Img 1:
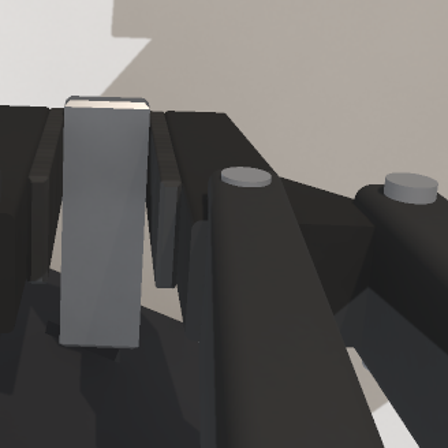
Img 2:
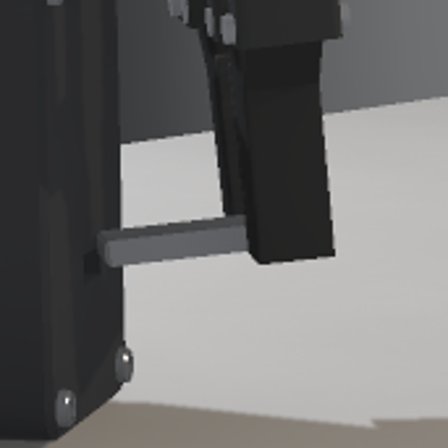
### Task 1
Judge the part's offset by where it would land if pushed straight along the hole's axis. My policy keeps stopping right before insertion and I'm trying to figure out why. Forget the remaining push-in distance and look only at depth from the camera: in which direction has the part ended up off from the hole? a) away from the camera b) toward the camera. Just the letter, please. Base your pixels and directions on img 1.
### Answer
b

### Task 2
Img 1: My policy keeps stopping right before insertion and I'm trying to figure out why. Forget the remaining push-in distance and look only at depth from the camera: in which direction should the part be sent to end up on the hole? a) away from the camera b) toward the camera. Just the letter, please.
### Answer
a

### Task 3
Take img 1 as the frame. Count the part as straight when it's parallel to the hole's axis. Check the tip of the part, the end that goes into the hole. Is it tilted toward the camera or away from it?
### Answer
Away from it

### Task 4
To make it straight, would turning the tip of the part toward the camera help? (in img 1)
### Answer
Yes

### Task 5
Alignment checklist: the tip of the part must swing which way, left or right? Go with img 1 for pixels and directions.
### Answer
left

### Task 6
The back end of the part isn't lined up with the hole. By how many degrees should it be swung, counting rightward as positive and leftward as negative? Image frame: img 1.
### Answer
+20°

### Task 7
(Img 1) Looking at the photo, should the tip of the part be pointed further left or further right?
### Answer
It should be pointed further left.

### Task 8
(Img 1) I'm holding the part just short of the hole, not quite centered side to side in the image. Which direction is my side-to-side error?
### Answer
Rightward.

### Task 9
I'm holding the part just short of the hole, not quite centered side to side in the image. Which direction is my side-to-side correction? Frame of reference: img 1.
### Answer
Leftward.
